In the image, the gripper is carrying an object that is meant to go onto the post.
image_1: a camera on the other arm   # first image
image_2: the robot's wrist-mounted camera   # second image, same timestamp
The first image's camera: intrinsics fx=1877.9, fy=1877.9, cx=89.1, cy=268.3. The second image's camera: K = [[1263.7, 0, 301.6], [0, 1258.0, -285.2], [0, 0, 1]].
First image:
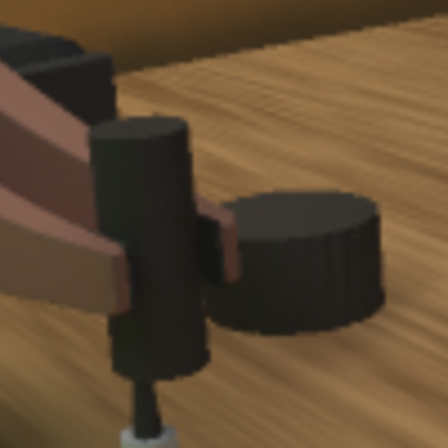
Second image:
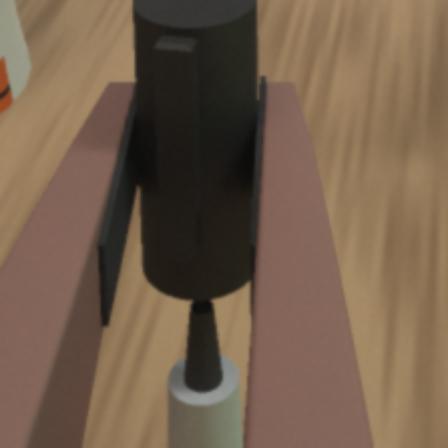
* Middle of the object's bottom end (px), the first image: (161, 365)
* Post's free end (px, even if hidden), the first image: (141, 370)
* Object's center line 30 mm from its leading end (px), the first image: (141, 164)
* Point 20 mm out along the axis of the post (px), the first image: (128, 240)
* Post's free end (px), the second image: (201, 306)
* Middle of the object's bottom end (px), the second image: (201, 262)
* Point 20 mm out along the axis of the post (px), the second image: (198, 157)
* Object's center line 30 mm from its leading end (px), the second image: (196, 40)
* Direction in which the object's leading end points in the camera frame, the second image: [0.00, 0.97, 0.25]
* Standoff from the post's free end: 2 mm
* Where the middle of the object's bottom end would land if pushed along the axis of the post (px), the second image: (201, 276)
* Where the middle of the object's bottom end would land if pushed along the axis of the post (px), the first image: (162, 378)
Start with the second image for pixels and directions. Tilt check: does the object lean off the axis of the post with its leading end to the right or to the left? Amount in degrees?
0°
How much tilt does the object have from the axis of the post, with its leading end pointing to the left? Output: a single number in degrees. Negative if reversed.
0
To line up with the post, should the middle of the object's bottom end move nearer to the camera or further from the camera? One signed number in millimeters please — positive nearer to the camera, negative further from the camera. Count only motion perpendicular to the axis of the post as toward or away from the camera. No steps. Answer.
5
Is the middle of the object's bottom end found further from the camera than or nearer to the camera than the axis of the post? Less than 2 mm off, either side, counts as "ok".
Further
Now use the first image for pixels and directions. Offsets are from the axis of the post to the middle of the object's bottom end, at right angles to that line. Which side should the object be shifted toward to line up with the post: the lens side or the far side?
the far side
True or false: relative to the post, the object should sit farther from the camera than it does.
True
